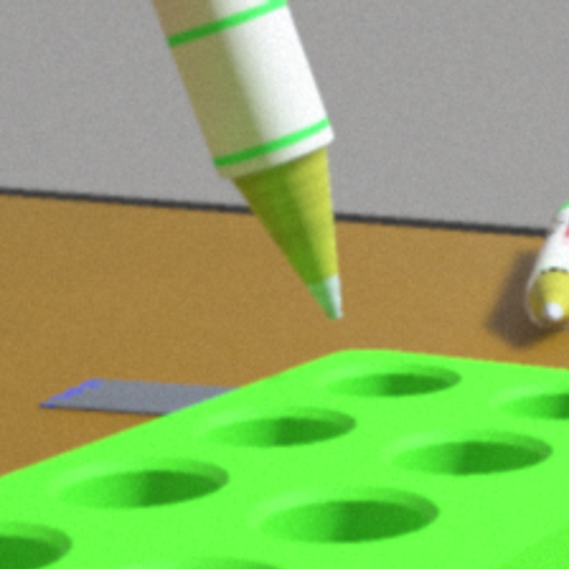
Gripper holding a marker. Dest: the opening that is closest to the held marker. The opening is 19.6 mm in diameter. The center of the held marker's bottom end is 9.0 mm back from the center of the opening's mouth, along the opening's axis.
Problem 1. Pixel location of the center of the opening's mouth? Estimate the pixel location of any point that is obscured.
(387, 379)
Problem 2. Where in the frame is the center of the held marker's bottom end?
(335, 317)
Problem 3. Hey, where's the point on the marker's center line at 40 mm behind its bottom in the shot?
(236, 49)
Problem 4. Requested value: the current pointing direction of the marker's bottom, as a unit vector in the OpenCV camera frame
[0.32, 0.88, 0.35]
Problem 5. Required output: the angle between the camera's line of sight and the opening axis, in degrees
77°
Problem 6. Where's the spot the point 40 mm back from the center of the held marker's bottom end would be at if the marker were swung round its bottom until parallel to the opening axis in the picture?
(323, 33)
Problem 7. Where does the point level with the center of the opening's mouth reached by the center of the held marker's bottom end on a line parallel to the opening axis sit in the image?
(338, 377)
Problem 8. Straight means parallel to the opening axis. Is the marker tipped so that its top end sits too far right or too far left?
left
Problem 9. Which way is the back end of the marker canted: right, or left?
It's canted left.
